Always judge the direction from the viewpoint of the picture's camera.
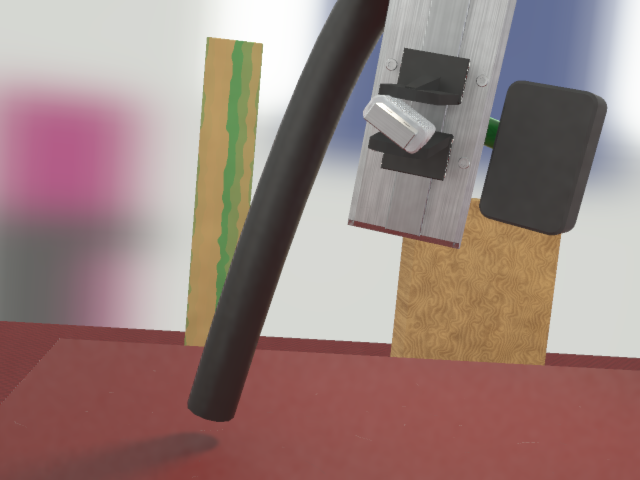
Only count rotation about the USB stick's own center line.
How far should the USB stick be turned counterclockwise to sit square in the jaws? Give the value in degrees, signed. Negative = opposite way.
+26

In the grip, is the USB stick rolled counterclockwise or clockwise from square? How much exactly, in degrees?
Clockwise, 26 degrees
